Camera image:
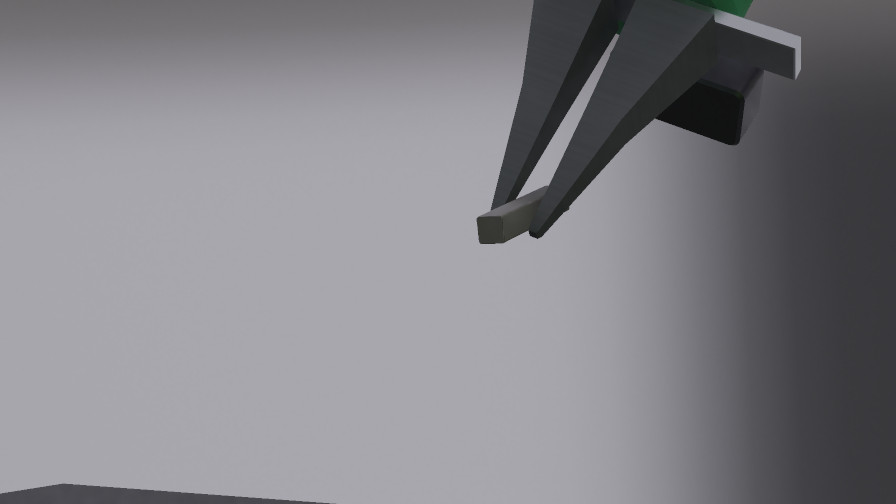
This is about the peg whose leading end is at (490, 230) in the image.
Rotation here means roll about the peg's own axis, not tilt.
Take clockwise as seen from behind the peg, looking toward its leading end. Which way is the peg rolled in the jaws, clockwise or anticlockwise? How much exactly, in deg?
Clockwise, 23 degrees

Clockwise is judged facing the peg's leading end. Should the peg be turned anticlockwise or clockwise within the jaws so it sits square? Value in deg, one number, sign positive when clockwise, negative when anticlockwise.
23

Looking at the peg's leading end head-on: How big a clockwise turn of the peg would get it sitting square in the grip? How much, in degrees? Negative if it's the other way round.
23
